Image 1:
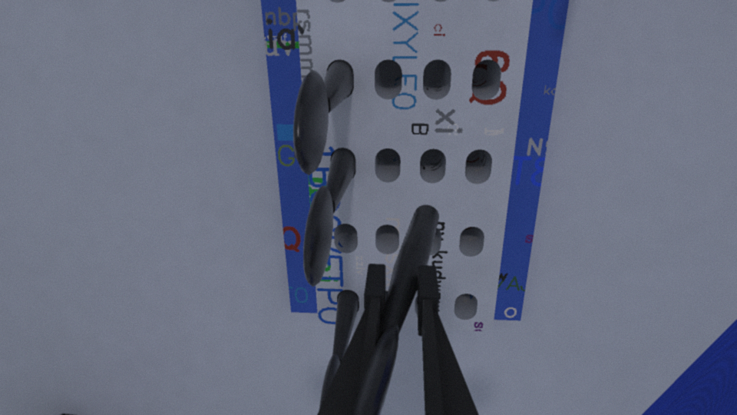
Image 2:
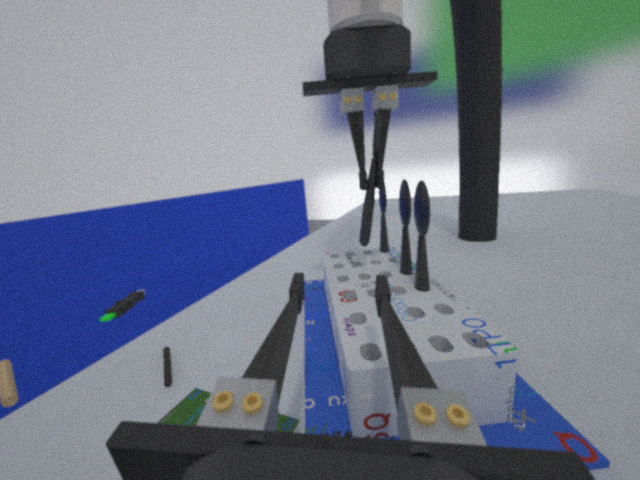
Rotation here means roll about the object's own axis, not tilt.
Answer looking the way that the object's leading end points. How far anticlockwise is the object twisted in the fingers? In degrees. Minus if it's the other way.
-19.0
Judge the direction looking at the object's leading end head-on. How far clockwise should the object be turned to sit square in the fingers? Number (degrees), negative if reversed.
19.0
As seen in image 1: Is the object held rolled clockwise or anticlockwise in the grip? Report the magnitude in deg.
19.0° clockwise
